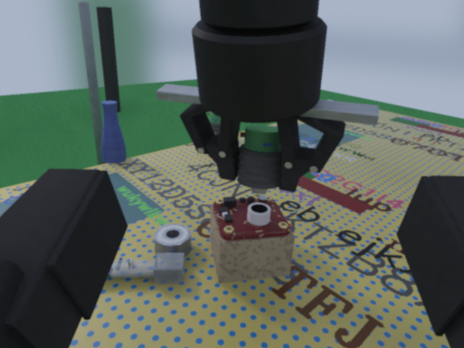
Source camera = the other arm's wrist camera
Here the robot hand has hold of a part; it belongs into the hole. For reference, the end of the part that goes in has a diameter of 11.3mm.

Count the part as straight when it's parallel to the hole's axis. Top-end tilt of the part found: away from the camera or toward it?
The top end is tilted 6° away from the camera.

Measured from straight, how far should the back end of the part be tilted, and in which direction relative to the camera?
6°, toward the camera

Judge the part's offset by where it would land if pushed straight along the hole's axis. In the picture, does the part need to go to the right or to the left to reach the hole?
It needs to go to the right.

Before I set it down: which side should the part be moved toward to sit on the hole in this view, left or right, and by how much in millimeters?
Right, 1.1 millimeters

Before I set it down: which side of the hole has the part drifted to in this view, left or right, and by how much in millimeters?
Left, 1.1 millimeters

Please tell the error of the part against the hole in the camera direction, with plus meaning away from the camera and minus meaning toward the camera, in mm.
+4.5 mm

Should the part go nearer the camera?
Yes

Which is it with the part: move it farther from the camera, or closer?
Move it closer to the camera, 4.5 mm.
